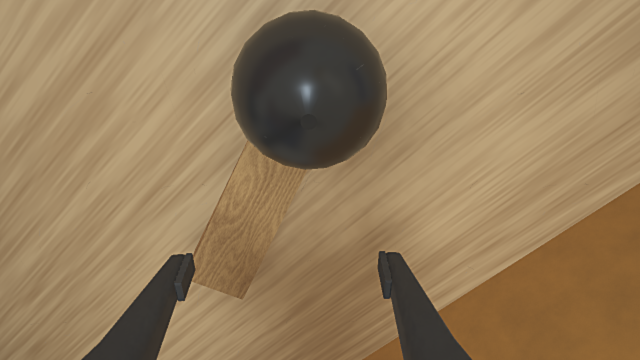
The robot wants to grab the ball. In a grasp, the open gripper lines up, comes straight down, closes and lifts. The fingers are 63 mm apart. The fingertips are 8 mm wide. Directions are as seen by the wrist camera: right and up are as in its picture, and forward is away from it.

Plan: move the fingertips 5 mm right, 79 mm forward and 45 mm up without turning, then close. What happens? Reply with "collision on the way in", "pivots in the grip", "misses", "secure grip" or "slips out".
slips out
